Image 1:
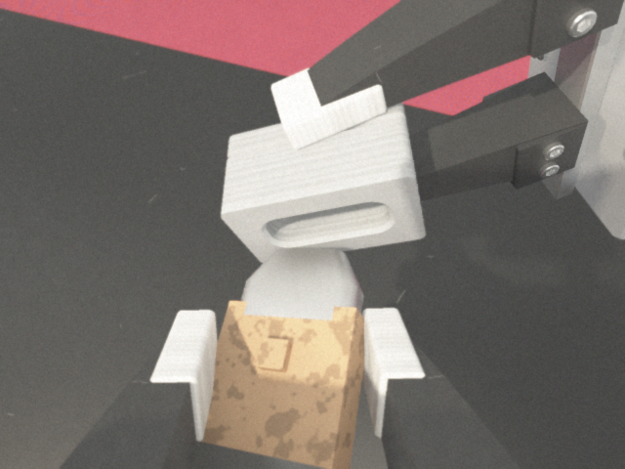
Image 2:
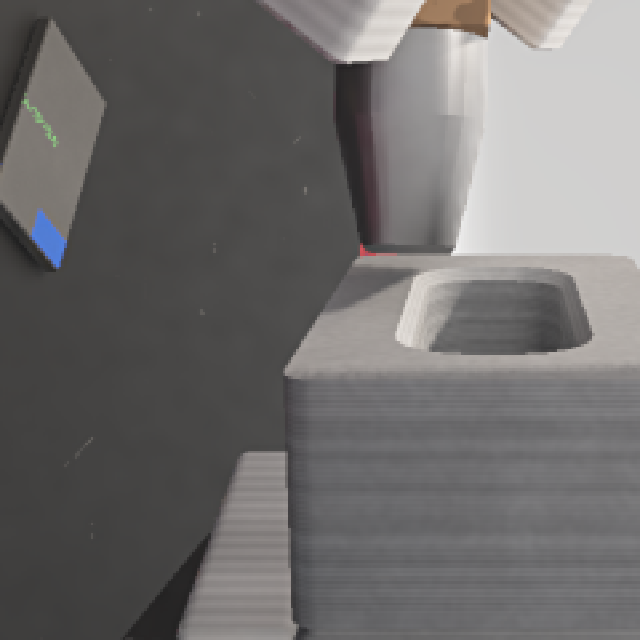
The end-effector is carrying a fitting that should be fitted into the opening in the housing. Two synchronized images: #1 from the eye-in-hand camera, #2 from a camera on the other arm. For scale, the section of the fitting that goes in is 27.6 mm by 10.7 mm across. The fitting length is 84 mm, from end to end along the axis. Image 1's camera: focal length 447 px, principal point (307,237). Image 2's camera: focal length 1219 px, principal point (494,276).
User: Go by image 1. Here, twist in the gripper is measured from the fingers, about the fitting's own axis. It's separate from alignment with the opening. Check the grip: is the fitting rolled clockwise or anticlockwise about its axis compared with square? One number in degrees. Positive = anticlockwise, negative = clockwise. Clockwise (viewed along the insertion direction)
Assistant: 23.6

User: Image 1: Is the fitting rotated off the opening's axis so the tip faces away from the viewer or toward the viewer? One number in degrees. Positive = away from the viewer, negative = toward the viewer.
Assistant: -2.5

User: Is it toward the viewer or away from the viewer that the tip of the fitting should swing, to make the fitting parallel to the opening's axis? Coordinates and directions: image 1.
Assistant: Away

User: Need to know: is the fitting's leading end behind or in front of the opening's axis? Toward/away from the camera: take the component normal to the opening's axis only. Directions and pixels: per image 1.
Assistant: Behind

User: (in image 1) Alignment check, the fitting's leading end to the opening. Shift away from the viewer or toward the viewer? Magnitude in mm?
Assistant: Toward, 8.0 mm

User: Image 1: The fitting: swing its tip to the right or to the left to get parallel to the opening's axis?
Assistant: Left

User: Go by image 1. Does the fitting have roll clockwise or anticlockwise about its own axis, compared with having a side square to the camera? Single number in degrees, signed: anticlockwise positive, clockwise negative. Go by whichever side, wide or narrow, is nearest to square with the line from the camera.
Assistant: 26.4

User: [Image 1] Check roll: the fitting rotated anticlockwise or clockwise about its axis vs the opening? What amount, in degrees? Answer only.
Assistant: Anticlockwise, 3.3°

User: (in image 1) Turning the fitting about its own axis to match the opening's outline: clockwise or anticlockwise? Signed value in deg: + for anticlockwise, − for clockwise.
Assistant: -3.3
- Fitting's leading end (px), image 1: (310,255)
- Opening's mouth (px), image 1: (326,226)
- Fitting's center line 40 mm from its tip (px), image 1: (271,436)
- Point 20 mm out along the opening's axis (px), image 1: (329,310)
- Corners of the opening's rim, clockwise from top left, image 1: (259,224), (385,201), (393,228), (277,247)
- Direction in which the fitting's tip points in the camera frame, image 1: [0.19, -0.87, 0.46]
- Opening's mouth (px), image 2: (494,303)
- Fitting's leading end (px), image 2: (409,249)
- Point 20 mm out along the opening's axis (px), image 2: (494,26)
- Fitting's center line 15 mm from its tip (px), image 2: (412,58)
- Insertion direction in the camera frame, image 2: [0.00, 0.98, 0.19]
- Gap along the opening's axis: 3.0 mm
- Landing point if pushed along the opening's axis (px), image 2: (409,287)
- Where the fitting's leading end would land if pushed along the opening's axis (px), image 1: (310,244)
